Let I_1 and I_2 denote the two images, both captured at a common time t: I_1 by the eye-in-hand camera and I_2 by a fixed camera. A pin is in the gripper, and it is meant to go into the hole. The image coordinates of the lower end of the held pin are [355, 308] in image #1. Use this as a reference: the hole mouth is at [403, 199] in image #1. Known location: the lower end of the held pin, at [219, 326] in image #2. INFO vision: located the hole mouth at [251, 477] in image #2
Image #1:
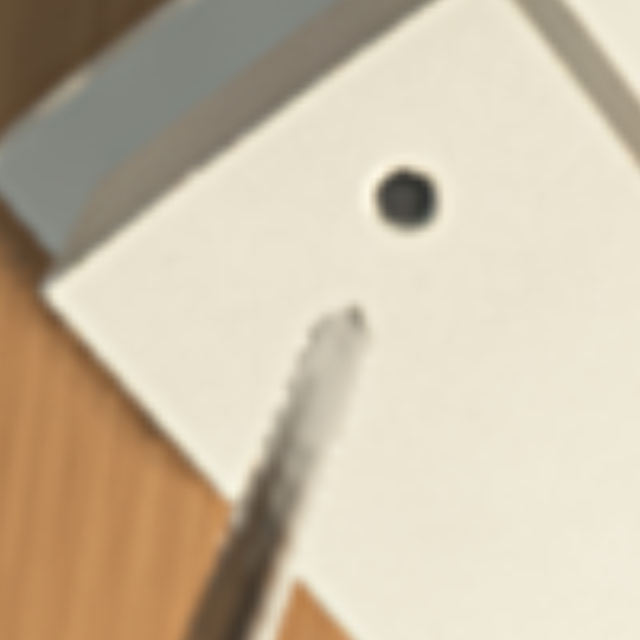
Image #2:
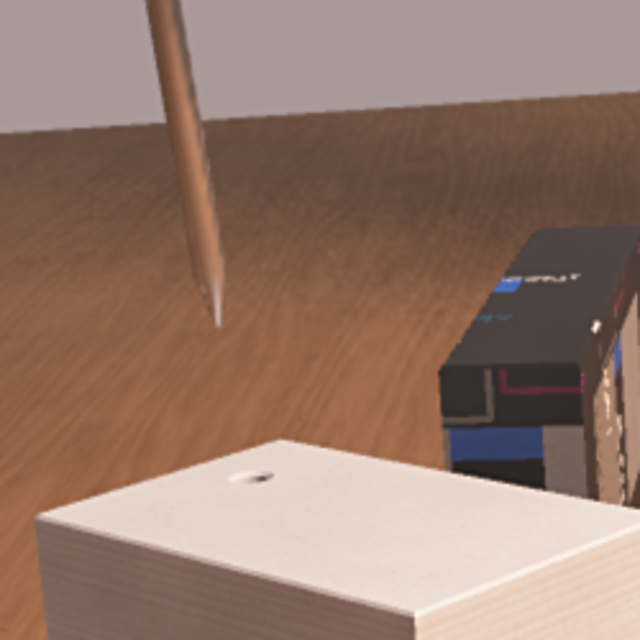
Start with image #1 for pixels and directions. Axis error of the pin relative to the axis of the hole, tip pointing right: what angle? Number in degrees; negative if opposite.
4.5

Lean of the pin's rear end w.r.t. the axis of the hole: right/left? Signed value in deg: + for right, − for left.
-4.5

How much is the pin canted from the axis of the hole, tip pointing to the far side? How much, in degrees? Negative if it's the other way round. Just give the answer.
0.0

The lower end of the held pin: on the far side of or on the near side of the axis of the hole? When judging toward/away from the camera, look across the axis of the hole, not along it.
far side

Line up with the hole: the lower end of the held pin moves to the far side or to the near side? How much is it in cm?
near side, 0.14 cm
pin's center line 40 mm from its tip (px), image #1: [245, 589]
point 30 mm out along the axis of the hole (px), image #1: [383, 353]
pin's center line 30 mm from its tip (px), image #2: [176, 78]
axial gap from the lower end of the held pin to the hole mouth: 1.94 cm
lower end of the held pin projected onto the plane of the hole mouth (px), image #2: [233, 481]
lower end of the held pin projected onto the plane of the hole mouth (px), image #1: [371, 213]
